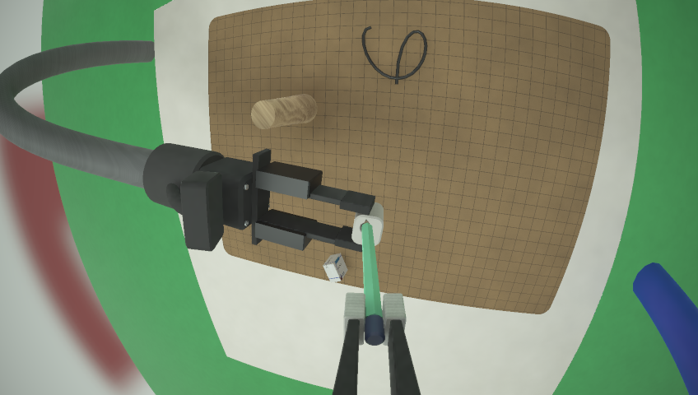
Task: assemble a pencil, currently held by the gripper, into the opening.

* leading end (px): [366, 219]
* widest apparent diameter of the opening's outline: 12 px
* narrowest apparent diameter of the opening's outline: 10 px
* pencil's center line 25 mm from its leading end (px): [367, 234]
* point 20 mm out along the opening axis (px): [364, 240]
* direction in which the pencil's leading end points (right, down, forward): [0.02, -0.32, 0.95]
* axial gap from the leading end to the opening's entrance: 2.3 mm
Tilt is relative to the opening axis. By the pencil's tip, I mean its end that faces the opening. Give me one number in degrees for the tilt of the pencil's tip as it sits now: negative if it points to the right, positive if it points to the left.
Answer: +4°
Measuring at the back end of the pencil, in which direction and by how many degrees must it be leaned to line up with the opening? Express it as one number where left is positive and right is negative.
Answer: +4°
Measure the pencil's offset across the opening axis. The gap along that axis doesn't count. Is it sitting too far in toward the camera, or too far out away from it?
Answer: Too far in toward the camera
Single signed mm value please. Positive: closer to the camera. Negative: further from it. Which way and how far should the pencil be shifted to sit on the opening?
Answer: -8.2
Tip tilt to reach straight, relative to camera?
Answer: 3° toward the camera.
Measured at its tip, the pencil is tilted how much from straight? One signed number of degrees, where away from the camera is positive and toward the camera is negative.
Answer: +3°
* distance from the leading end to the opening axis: 8.2 mm
